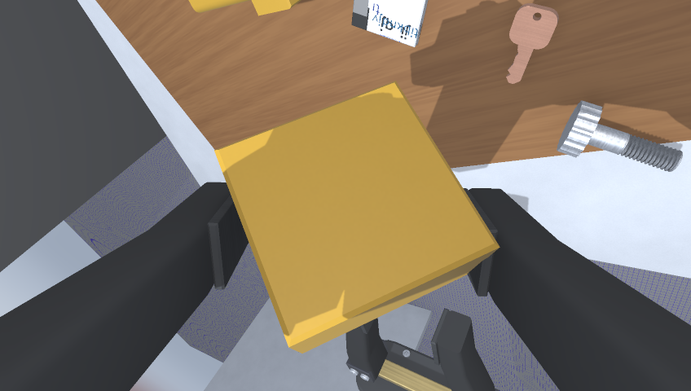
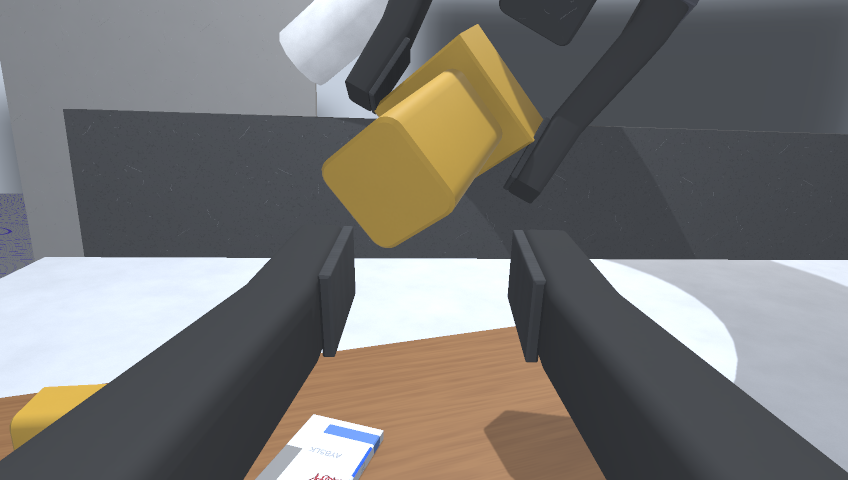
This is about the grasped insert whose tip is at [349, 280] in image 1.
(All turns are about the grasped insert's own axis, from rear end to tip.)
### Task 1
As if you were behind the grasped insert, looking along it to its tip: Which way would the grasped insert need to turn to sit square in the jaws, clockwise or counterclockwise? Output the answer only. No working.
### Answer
Clockwise
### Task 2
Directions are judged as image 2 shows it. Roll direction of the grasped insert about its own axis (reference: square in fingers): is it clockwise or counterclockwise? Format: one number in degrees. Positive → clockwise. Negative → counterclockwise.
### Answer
26
